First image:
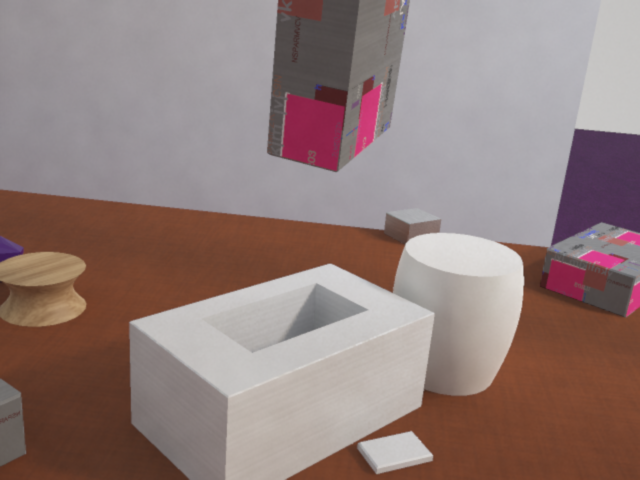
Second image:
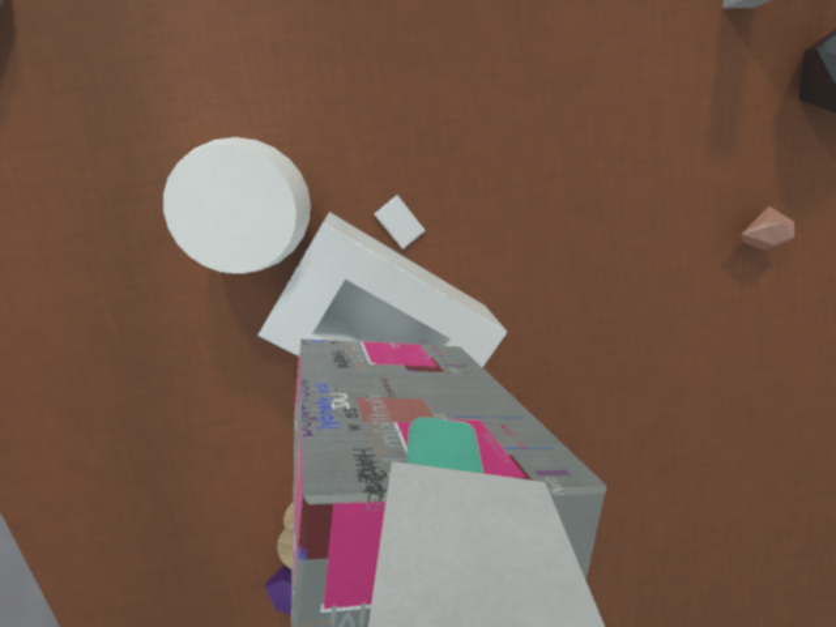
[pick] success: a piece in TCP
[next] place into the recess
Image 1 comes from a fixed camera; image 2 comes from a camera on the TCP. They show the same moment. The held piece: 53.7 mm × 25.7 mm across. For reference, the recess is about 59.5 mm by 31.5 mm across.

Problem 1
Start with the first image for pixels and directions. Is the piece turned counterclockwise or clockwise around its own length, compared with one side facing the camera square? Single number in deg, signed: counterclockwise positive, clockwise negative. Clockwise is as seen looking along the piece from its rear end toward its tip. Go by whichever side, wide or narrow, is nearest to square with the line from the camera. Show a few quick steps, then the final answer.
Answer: Across its tip, its midline runs from (302, 133) to (363, 149)
Square to the camera, that would run from (299, 137) to (365, 145)
So it's rolled about 20° clockwise
Answer: -20
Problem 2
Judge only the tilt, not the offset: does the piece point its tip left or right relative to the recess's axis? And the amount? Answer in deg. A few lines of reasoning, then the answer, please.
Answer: Tip at (332, 141)
30 mm back along its center line: (342, 57)
If it were straight, that would be at (339, 55)
The difference has a component of 2.6 px right
At about 2.93 px/mm, that's 2.6 / 2.93 = 0.9 mm
Its rear end leans asin(0.9 / 30) = 2° that way, so its tip points left
Answer: left, 2 degrees
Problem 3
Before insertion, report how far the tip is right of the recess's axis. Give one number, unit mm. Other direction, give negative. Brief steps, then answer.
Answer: Tip at (332, 141), recess at (287, 314)
Gap along the axis ≈ 69.4 mm
Pushed straight in, it lands at (318, 314)
Its miss has a component of 30.2 px right
Scale that way ≈ 2.55 px/mm
Offset = 30.2 / 2.55 = 11.8 mm
Answer: 11.8
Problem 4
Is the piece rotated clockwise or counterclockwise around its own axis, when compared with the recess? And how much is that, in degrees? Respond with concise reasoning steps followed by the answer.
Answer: Across its tip, its midline runs from (302, 133) to (363, 149)
Matched to the recess, that would run from (310, 130) to (356, 152)
So it's rolled about 24° counterclockwise
Answer: counterclockwise, 24 degrees
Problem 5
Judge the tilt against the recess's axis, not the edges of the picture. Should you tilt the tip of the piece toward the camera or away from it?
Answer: toward
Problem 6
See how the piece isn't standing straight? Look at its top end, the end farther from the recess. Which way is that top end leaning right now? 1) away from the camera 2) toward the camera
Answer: 2
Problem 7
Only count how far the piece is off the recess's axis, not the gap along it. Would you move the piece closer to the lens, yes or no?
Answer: Yes
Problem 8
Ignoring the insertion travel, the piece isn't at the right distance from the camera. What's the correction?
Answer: Bring it closer to the camera.
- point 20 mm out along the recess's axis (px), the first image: (291, 267)
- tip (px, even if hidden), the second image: (379, 378)
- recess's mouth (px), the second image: (382, 336)
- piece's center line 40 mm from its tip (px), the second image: (404, 435)
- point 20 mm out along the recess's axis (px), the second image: (384, 352)
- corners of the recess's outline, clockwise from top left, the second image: (345, 278), (451, 338), (417, 389), (311, 334)
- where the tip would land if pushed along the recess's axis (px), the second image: (373, 314)
